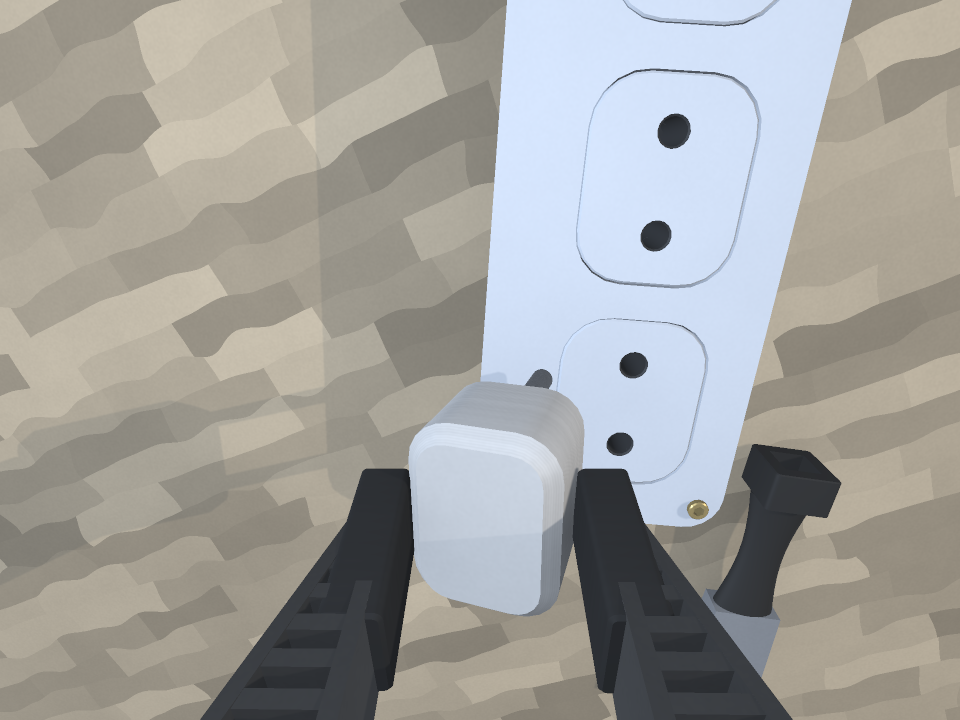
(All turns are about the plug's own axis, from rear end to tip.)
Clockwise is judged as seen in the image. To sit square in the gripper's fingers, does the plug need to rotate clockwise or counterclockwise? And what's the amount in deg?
0 deg
